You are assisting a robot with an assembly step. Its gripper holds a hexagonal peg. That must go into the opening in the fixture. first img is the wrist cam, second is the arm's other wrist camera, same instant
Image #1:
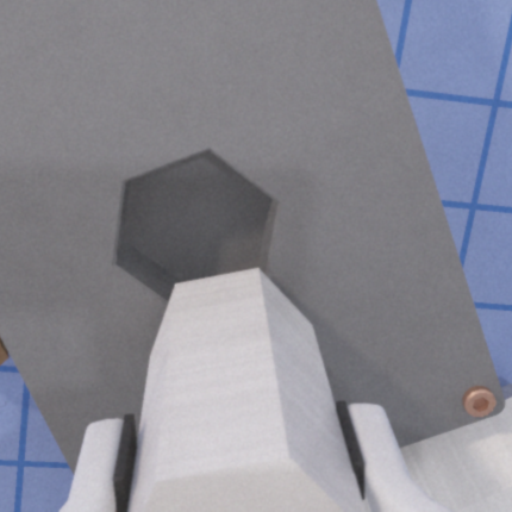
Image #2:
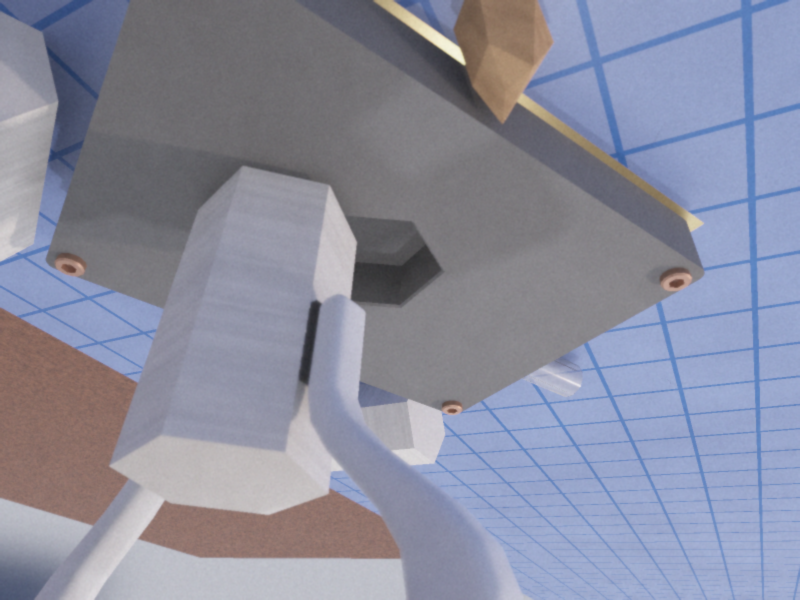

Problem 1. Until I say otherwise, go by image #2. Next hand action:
Turn the hexagonal peg 10° counterclockwise, as seen from its back end. Move the hexagonal peg 0.0208 m right and 0.0106 m away from the camera. Then guide it straight in.
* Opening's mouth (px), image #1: (195, 235)
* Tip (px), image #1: (231, 340)
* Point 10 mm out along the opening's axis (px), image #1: (194, 255)
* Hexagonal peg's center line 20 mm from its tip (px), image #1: (234, 398)
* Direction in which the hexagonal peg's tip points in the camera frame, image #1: [-0.03, -0.26, 0.96]
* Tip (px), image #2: (279, 226)
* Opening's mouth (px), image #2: (368, 265)
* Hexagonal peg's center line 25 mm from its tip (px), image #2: (258, 321)
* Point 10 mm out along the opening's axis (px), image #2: (364, 299)
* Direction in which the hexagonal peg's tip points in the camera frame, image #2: [0.04, -0.79, 0.61]
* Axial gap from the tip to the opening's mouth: 0.0022 m
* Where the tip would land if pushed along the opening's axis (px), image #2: (281, 219)
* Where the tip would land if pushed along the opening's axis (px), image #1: (230, 334)
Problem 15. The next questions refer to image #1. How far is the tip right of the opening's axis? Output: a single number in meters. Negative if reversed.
0.0068
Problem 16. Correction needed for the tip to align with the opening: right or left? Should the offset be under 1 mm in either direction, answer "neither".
Left
